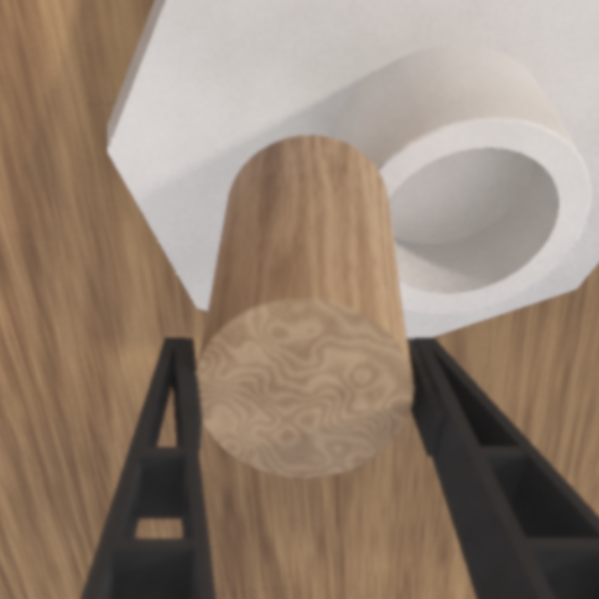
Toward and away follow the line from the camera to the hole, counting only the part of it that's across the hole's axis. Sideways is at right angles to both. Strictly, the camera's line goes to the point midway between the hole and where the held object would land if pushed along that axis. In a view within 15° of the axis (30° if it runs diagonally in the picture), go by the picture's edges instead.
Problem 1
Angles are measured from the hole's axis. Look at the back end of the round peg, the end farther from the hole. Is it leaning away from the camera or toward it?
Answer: Toward it

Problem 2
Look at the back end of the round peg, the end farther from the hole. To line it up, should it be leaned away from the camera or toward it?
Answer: Away

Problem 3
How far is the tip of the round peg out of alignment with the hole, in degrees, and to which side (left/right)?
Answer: 4 degrees, right

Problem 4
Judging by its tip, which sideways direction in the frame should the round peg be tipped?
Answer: Left

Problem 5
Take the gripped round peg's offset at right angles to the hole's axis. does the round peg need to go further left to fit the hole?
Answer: no

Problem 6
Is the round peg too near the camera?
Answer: Yes

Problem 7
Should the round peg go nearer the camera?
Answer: No

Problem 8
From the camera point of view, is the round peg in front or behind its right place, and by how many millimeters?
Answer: In front, 17 mm
